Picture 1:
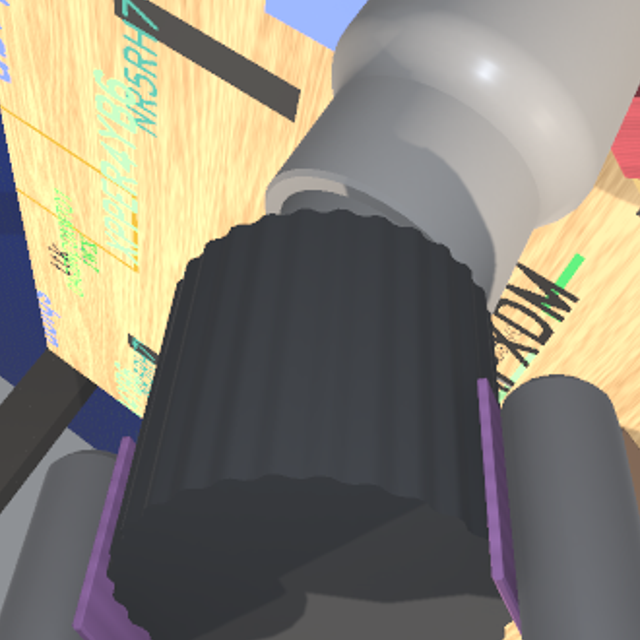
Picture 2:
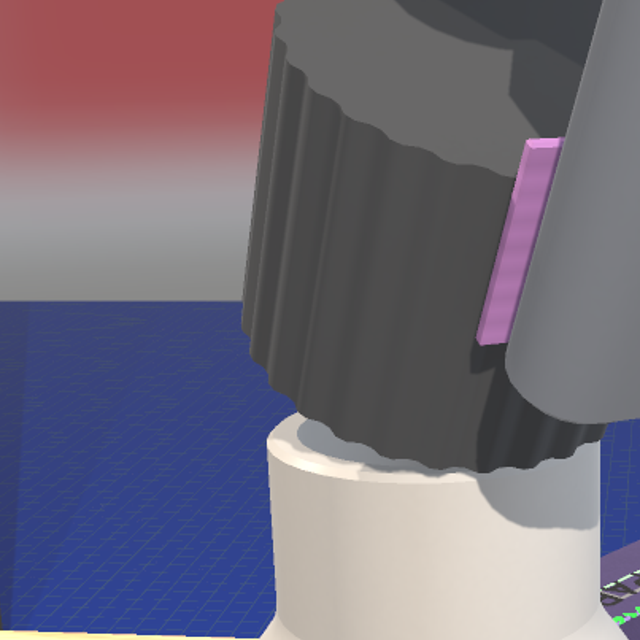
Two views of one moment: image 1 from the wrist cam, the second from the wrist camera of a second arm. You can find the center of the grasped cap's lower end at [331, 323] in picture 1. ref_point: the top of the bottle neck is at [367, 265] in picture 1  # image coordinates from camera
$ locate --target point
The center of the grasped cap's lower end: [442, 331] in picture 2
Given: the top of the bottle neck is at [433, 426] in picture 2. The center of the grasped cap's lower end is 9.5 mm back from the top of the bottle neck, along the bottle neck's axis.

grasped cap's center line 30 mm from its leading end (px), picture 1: [310, 595]
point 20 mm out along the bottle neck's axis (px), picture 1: [282, 403]
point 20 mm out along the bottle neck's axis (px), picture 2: [427, 223]
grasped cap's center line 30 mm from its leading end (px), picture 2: [508, 52]
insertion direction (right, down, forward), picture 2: [0.02, 0.96, 0.26]
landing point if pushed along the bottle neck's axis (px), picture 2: [444, 426]
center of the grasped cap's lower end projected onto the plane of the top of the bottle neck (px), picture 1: [369, 261]
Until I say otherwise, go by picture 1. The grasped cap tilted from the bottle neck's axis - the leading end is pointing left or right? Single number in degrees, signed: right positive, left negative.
-22
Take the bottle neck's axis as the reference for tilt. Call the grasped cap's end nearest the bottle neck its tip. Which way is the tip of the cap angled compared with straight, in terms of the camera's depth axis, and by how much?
Away from the camera, 19°
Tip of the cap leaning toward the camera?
No
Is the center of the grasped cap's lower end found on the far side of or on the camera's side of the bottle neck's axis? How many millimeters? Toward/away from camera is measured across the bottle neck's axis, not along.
camera's side, 1.1 mm
